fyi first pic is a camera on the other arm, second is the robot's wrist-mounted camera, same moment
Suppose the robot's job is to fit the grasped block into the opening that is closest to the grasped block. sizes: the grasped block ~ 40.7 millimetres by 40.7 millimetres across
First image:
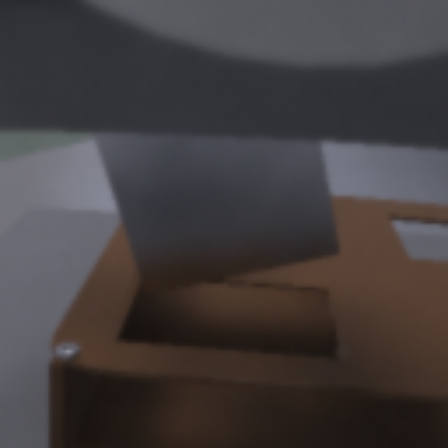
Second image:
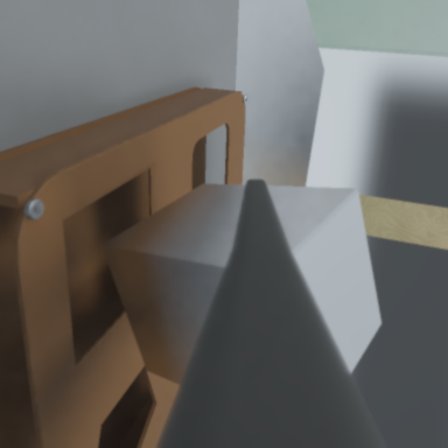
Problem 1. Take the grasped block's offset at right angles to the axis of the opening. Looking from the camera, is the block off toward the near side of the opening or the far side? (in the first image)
Near side

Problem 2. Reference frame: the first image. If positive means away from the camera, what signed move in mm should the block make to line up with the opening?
+1 mm

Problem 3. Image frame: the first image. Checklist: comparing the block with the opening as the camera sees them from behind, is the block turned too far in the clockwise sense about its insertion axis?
No

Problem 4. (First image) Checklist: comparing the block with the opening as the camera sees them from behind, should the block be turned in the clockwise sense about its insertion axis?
Yes

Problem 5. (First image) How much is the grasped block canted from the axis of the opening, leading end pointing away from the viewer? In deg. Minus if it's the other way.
20

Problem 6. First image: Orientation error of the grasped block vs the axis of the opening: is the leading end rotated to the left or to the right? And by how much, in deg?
14 degrees right

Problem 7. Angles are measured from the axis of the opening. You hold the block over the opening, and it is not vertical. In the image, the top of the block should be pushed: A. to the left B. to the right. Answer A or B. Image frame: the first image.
B

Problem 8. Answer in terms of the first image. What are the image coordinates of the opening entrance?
(232, 309)

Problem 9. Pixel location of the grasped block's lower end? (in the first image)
(234, 223)

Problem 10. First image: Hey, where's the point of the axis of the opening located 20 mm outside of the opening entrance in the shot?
(237, 224)

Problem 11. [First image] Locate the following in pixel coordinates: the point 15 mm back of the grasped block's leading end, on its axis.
(219, 165)

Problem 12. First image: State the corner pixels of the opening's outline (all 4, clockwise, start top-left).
(143, 272), (328, 285), (340, 355), (115, 337)

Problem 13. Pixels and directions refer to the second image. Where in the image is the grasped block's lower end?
(175, 271)

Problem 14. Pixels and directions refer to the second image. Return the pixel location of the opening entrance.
(118, 258)

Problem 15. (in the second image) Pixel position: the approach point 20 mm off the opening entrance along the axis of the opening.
(175, 270)

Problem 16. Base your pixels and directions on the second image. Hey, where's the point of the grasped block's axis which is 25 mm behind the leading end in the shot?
(237, 283)

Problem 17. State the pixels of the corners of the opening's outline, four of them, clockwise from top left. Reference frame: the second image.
(65, 221), (152, 167), (154, 283), (77, 367)

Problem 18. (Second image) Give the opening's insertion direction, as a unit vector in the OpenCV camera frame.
[-0.95, -0.14, 0.27]

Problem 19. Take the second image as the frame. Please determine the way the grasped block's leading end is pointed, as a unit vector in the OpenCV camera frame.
[-0.78, 0.00, 0.63]

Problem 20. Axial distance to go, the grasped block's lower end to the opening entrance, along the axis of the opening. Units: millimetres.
20 mm

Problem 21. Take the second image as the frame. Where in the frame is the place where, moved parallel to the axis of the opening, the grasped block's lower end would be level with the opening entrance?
(116, 258)

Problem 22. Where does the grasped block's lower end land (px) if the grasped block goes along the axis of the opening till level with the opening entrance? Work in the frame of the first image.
(228, 310)
